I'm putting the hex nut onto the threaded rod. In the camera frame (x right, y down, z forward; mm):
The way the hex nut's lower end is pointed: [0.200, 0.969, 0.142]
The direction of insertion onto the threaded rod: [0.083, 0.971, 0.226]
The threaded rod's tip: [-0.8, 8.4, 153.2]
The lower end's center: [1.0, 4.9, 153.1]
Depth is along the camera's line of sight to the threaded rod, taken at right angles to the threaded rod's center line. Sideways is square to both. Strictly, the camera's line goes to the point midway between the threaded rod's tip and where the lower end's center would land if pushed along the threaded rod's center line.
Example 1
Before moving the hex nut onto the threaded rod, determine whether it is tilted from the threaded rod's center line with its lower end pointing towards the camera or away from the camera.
Towards
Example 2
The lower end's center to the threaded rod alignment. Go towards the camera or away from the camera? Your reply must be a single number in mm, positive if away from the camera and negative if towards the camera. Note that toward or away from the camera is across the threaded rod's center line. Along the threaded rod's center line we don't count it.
-0.6
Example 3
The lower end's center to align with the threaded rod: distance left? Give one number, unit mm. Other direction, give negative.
2.1
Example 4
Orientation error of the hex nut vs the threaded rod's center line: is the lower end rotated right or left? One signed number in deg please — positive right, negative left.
7
